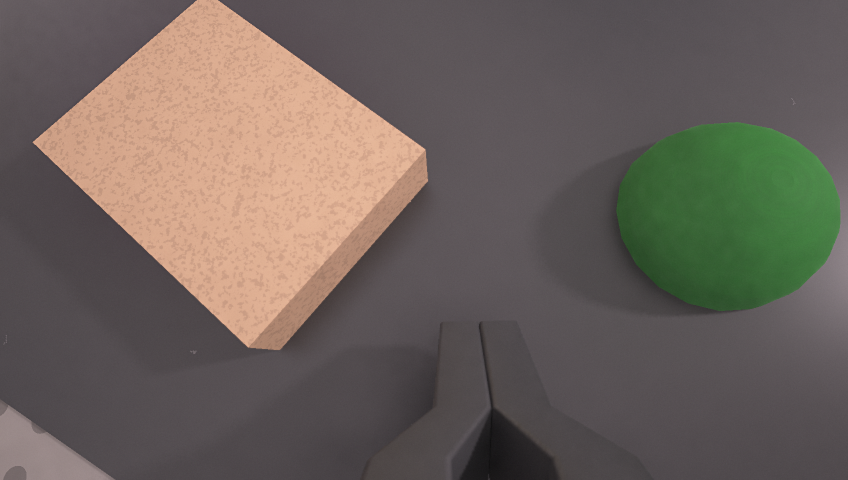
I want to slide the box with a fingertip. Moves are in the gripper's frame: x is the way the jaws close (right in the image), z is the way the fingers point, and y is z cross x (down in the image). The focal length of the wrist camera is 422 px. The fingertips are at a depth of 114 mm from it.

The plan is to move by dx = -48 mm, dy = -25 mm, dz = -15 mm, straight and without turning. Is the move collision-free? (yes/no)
yes

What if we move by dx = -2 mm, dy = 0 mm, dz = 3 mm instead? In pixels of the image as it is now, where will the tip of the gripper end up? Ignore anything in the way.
[470, 348]
